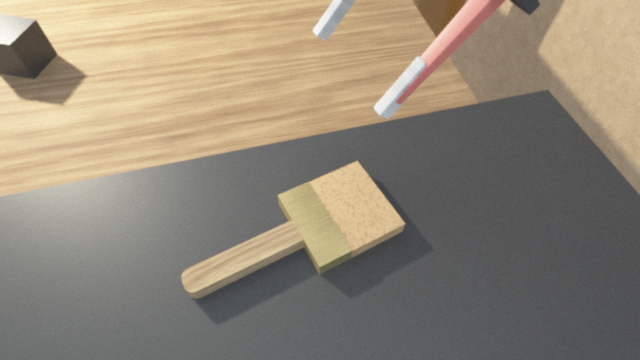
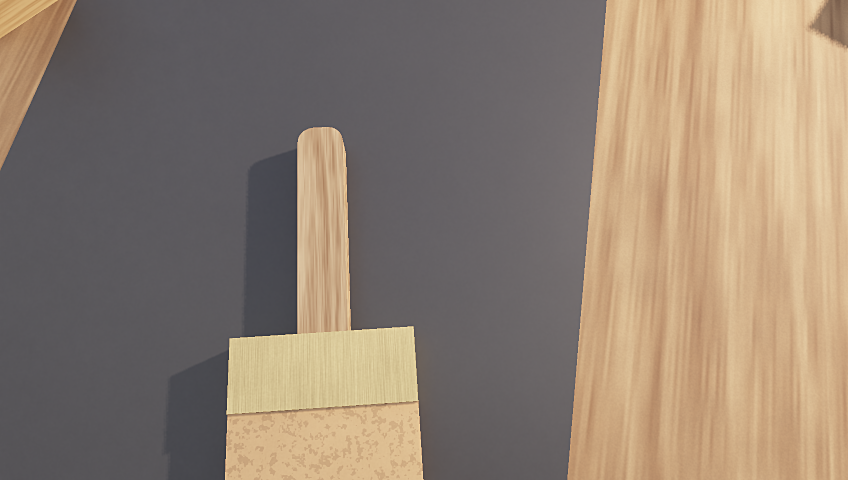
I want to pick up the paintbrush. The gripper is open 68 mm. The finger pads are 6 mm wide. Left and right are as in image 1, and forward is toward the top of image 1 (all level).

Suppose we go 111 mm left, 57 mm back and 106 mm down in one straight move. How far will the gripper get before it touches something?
About 150 mm
